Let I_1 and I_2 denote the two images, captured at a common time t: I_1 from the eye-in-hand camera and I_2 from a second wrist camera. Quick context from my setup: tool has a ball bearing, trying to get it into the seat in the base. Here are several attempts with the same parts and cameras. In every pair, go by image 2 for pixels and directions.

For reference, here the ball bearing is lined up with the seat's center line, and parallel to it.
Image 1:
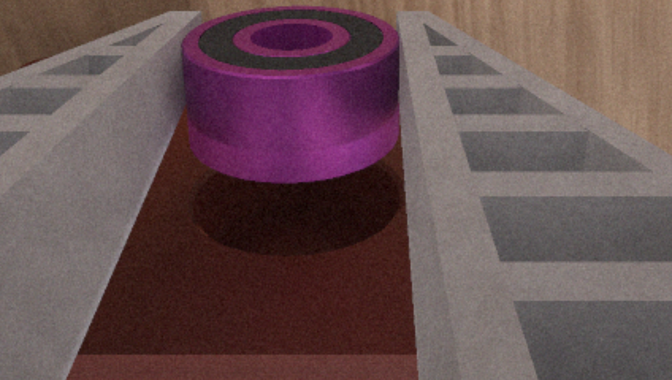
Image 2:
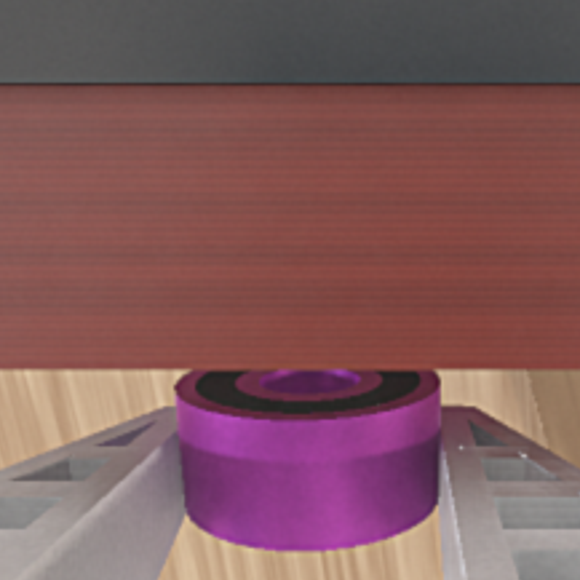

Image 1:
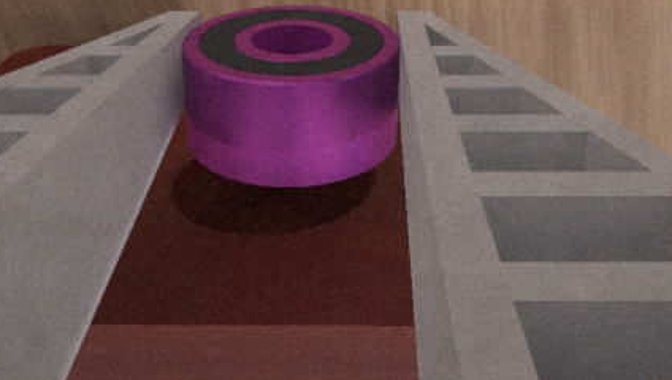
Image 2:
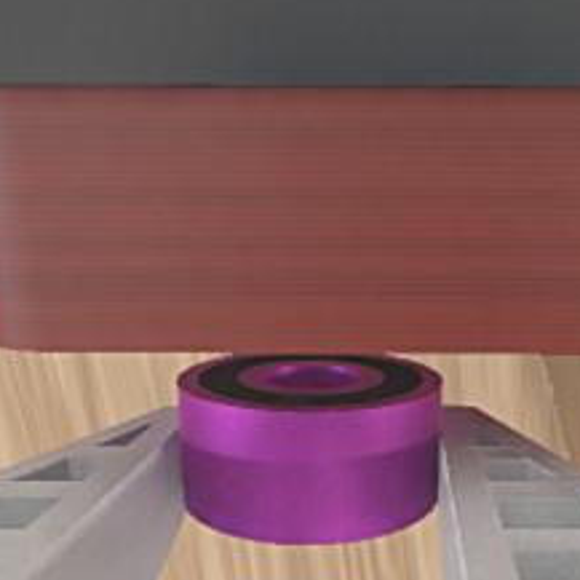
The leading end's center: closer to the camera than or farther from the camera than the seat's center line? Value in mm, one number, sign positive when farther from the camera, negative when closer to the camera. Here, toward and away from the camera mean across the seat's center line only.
-4.0
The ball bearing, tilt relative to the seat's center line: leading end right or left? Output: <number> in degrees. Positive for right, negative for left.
1.3
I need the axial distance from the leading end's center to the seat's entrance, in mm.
9.8 mm
